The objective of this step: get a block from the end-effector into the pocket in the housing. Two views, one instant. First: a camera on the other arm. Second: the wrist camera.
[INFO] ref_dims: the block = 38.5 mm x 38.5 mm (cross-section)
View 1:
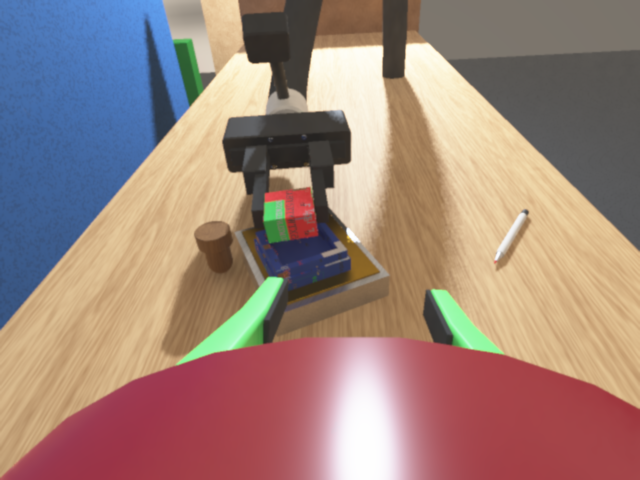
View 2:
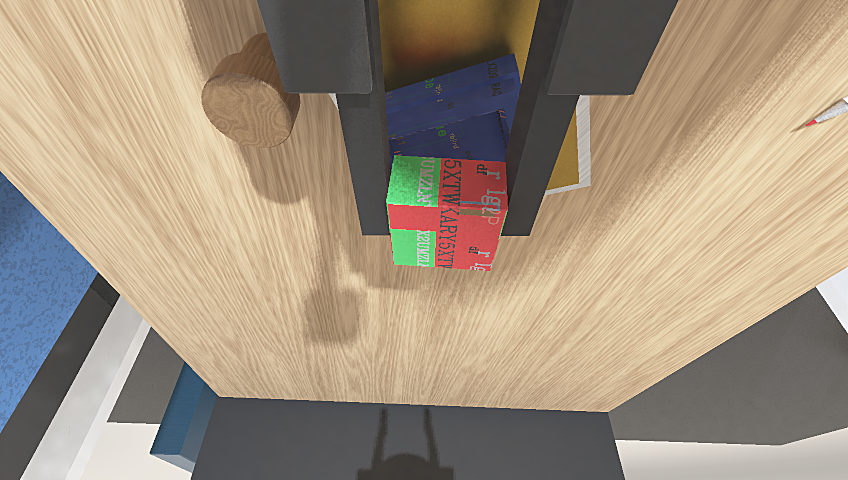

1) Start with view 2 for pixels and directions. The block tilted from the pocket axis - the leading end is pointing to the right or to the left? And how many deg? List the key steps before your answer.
Leading end at [446, 194]
20 mm back along its center line: [444, 236]
If it were straight, that would be at [448, 234]
The difference has a component of 4.2 px to the left
At about 2.81 px/mm, that's 4.2 / 2.81 = 1.5 mm
Its rear end leans asin(1.5 / 20) = 4° that way, so its leading end points to the right
So: 4° right
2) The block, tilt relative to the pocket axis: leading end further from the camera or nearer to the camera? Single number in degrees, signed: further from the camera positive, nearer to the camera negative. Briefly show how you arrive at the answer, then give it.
If it were straight, the block would be seen about 45° from end-on
It's seen about 49° from end-on
Its rear end leans 49 - 45 = 4° further from the camera, so its leading end points nearer to the camera
So: -4
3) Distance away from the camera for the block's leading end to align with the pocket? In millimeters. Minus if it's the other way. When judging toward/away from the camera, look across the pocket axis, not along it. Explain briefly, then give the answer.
View 2: leading end at [446, 194], pocket at [454, 172]
View 1: leading end at [292, 224], pocket at [299, 240]
Let g be the gap along the axis, d the offset away from view 2's camera, and s the offset to the right in view 2
s ≈ -3.6 mm
In view 2 it looks 8.0 mm out along the axis: 0.68 g + 0.74 d + 0.01 s = 8.0
In view 1 it looks 13.8 mm out along the axis: 0.81 g - 0.59 d + 0.04 s = 13.8
Solving: g = 15.1 mm, d = -3.0 mm
So: +3.0
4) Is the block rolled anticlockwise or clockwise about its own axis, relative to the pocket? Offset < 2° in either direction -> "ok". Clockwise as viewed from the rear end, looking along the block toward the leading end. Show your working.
Across its leading end, its midline runs from [398, 191] to [495, 197]
Matched to the pocket, that would run from [401, 201] to [495, 186]
So it's rolled about 19° clockwise
So: Clockwise
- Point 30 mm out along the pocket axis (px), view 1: [296, 210]
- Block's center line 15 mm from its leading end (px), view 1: [289, 210]
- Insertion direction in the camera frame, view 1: [0.05, 0.81, 0.59]
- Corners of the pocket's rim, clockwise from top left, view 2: [382, 144], [499, 113], [517, 197], [420, 218]
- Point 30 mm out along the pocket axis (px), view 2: [457, 228]
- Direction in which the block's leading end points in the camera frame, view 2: [0.08, -0.82, 0.56]
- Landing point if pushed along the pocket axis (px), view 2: [445, 167]
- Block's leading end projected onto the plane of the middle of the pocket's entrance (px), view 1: [294, 239]
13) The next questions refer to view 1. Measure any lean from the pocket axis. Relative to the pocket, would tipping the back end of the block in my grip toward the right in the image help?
Yes
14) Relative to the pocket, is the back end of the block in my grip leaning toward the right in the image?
No
